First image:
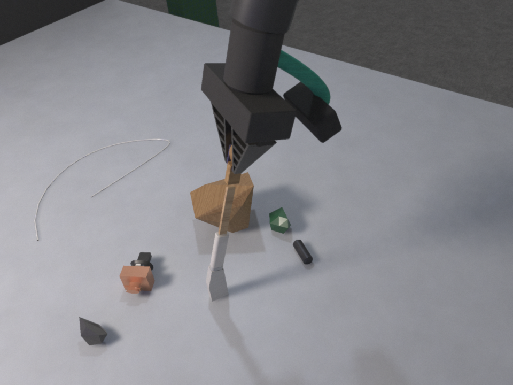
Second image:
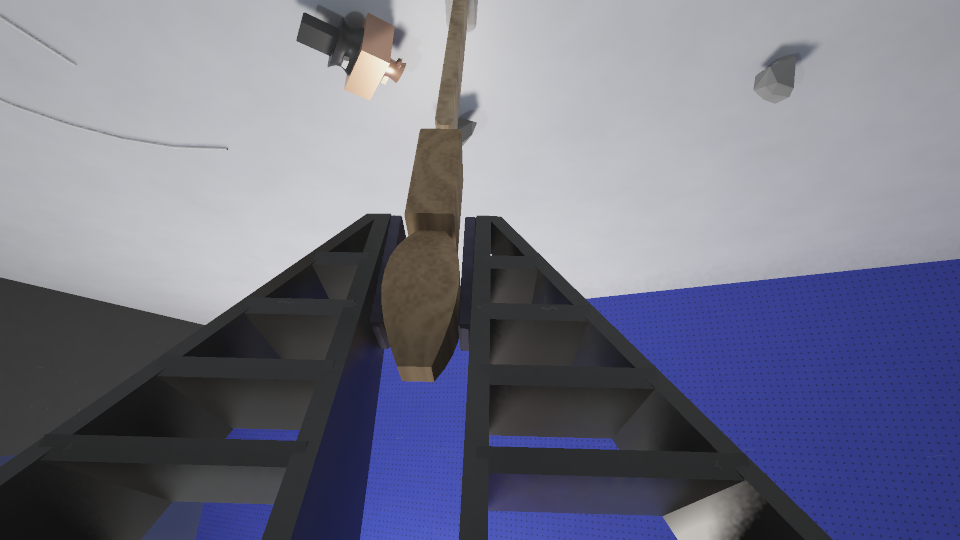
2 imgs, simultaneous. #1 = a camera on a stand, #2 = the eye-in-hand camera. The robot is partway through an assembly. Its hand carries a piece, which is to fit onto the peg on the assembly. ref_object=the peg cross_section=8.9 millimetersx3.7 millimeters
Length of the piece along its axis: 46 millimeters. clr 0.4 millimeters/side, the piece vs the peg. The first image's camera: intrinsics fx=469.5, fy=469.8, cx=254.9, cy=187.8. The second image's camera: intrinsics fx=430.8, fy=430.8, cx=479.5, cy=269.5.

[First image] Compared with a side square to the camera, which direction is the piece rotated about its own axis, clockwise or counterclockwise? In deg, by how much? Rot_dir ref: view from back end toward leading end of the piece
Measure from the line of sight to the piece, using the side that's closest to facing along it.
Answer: Can't tell exactly from this view: somewhere between 21.0° counterclockwise and 52.0° counterclockwise. A closer look or another angle would help.
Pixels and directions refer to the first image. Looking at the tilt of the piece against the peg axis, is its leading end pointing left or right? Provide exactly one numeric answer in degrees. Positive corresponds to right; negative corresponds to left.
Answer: 0.0
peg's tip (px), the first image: (231,186)
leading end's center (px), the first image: (231,182)
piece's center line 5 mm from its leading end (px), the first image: (232,178)
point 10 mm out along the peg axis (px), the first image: (232,178)
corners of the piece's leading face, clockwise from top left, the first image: (224,180), (236,179), (239,183), (227,185)
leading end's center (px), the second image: (442,156)
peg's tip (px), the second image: (444,139)
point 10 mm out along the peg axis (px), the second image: (440,171)
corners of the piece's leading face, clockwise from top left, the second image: (419,127), (461,128), (463,181), (426,181)
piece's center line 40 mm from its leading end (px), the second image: (420,335)
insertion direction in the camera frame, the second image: [0.03, -0.80, 0.60]
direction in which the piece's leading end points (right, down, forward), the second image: [0.03, -0.80, 0.60]
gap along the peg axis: 5.4 mm
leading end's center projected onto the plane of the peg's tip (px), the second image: (444,139)
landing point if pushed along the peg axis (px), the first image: (231,186)
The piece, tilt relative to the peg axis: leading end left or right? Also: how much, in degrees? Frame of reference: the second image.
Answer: 0.0°
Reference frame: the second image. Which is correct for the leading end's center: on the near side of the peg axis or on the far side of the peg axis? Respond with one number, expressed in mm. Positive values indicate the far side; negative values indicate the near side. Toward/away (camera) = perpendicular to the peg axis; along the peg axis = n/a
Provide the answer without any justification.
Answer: 0.0
